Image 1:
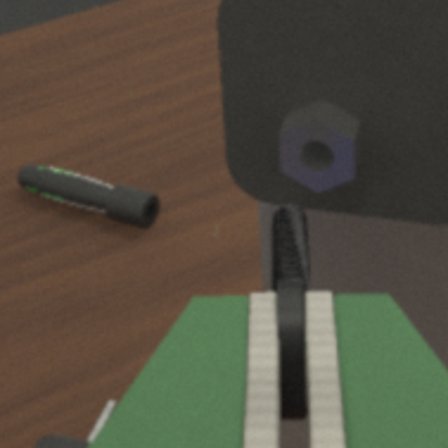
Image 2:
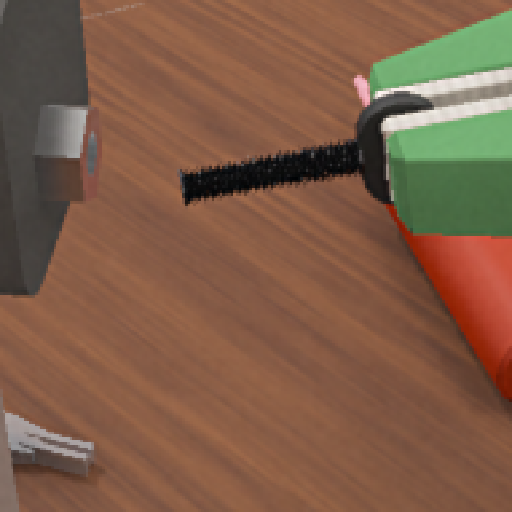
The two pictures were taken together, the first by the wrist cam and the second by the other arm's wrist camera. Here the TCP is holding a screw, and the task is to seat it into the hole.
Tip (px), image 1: (289, 219)
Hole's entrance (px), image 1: (316, 156)
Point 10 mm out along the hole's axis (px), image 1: (298, 207)
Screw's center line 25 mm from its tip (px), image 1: (292, 372)
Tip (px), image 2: (181, 188)
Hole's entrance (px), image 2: (91, 154)
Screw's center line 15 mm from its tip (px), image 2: (332, 161)
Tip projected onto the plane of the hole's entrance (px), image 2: (91, 183)
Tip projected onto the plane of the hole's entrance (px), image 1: (306, 173)

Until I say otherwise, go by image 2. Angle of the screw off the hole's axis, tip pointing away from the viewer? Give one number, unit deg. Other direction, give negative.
-7

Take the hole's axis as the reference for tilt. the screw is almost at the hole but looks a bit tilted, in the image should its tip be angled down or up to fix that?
its tip should be angled up.

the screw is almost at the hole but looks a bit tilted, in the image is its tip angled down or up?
its tip is angled down.

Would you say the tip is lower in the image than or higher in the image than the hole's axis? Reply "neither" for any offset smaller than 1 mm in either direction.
Lower

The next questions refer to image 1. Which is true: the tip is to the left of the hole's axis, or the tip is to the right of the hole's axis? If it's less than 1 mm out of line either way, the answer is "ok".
ok
